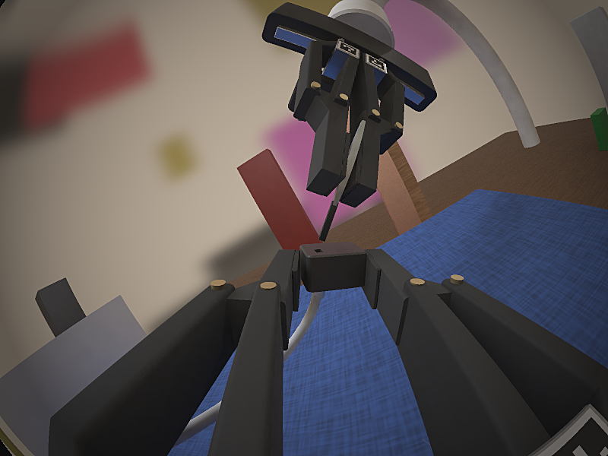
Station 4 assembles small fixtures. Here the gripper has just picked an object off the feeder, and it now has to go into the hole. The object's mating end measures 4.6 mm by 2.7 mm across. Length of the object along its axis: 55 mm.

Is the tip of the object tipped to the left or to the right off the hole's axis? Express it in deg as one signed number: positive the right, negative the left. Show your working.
Tip at [321, 239]
50 mm back along its center line: [359, 131]
If it were straight, that would be at [321, 123]
The difference has a component of 39.1 px to the right
At about 2.32 px/mm, that's 39.1 / 2.32 = 16.9 mm
Its back end leans asin(16.9 / 50) = 20° that way, so its tip points to the left
Answer: -20
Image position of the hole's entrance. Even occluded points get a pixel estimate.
[318, 250]
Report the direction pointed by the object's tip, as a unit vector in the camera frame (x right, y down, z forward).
[-0.33, 0.94, 0.11]
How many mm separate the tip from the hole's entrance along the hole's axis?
4.6 mm
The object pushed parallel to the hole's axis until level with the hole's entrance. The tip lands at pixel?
[321, 250]
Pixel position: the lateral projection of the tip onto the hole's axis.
[318, 240]
